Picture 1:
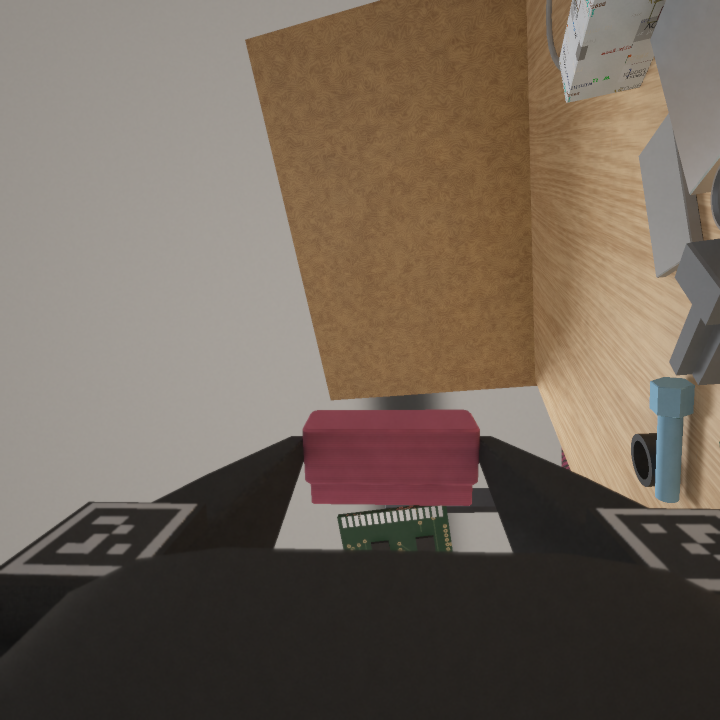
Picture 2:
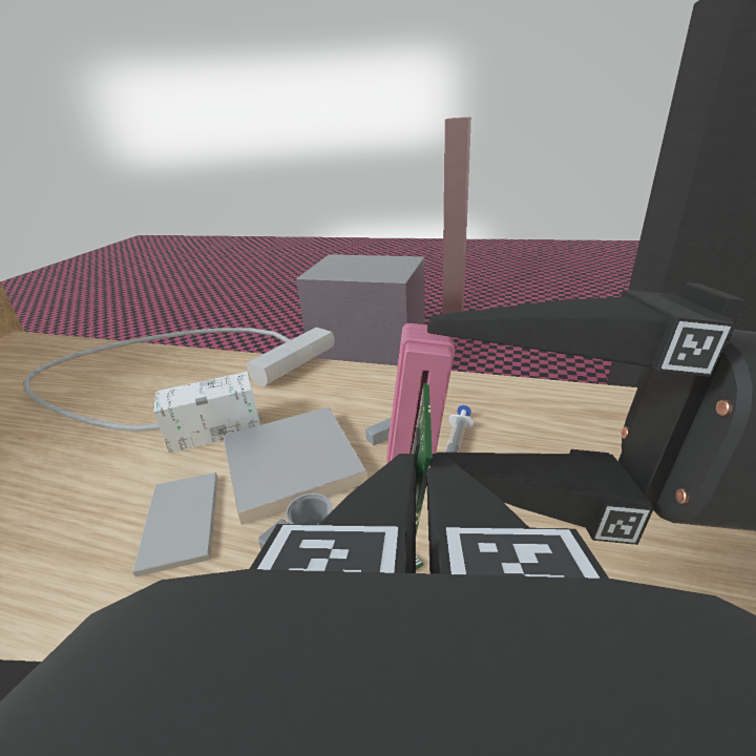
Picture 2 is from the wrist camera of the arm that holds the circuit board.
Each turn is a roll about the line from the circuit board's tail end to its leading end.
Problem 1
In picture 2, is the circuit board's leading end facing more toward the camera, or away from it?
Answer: away
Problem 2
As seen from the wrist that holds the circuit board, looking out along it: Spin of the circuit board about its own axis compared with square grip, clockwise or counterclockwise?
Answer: clockwise
